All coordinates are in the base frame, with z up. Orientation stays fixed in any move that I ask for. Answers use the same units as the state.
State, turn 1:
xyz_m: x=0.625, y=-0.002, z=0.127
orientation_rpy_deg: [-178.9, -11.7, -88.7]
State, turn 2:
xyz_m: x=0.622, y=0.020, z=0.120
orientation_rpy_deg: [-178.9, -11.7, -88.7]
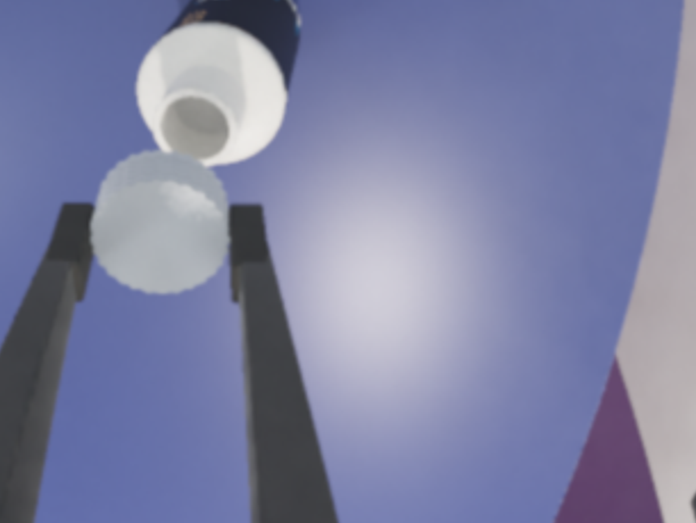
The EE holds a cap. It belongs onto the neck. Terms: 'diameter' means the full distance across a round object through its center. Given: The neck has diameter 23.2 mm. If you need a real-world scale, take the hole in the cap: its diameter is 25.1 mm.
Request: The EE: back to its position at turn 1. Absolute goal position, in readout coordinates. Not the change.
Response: x=0.625, y=-0.002, z=0.127
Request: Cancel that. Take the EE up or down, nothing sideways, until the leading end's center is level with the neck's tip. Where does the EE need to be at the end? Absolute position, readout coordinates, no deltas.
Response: x=0.622, y=0.020, z=0.085
